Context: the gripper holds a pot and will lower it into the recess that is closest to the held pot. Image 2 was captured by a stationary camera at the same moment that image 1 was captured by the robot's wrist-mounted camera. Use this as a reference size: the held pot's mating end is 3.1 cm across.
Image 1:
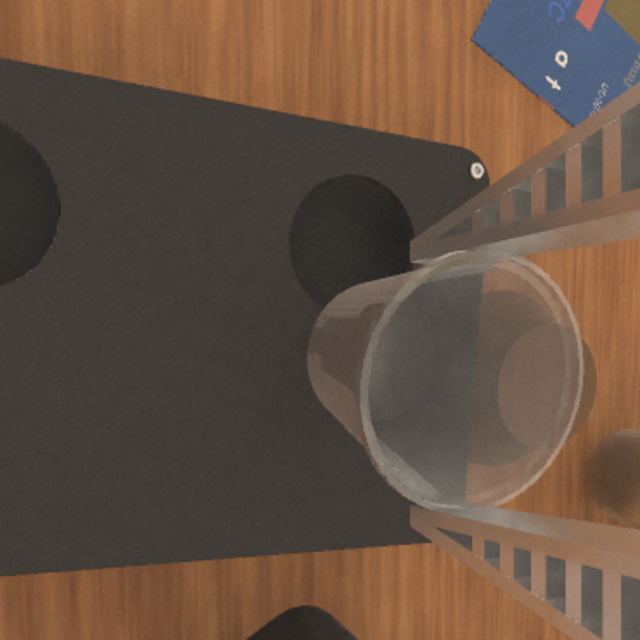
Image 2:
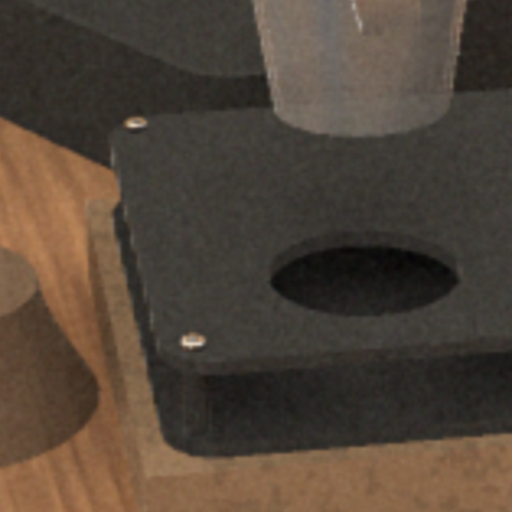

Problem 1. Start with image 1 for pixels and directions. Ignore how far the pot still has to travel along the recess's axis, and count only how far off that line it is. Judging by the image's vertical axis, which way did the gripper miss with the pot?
Down

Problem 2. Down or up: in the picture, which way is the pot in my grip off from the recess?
down

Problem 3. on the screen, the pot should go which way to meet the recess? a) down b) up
b

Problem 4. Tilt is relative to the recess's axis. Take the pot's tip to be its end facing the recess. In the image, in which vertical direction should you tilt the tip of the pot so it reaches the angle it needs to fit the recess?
Down

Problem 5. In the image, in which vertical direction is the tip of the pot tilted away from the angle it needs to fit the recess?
Up

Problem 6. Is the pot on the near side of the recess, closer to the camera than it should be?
Yes
